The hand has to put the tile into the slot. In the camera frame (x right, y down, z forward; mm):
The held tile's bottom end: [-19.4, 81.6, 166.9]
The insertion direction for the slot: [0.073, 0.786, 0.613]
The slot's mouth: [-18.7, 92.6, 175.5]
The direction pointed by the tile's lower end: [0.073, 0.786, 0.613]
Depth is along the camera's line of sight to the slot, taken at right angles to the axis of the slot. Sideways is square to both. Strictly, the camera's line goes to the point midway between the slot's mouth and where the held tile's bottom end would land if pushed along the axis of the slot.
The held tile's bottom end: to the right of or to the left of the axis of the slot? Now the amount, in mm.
Right, 0.2 mm
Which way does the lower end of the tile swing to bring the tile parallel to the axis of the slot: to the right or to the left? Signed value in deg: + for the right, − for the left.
0
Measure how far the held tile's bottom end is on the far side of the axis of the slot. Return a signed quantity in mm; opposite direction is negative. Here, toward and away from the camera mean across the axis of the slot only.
-0.2
